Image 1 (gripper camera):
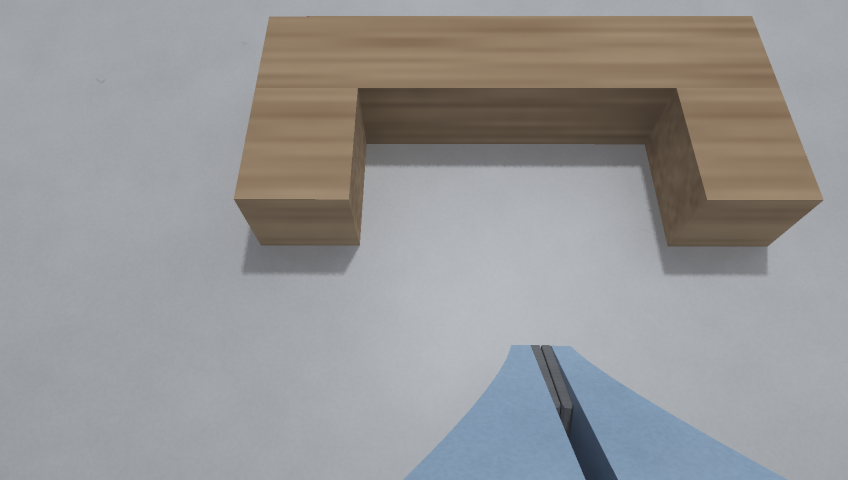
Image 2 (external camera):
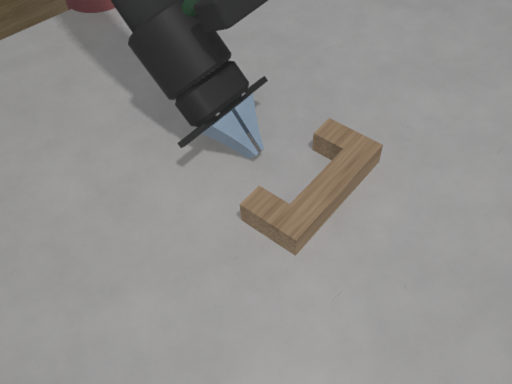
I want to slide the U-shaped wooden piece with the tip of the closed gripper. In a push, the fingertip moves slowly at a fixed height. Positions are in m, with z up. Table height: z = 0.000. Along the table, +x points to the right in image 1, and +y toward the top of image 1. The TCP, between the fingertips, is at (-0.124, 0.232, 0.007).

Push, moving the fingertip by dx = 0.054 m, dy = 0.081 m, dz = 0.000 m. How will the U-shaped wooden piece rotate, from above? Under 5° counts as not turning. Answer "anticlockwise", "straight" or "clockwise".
anticlockwise

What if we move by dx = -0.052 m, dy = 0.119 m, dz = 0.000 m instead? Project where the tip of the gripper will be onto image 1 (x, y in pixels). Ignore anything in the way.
(338, 5)
